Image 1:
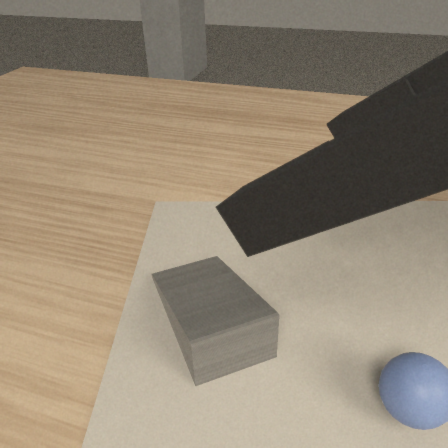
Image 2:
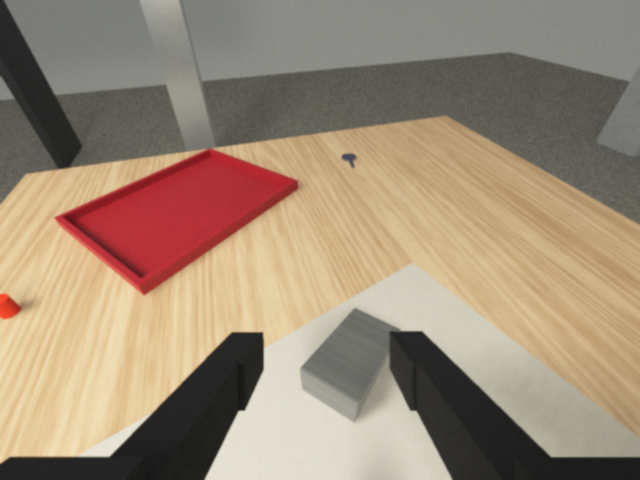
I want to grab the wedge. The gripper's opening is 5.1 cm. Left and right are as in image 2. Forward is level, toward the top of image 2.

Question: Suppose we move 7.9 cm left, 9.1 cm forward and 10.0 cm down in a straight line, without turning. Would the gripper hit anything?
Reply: No.
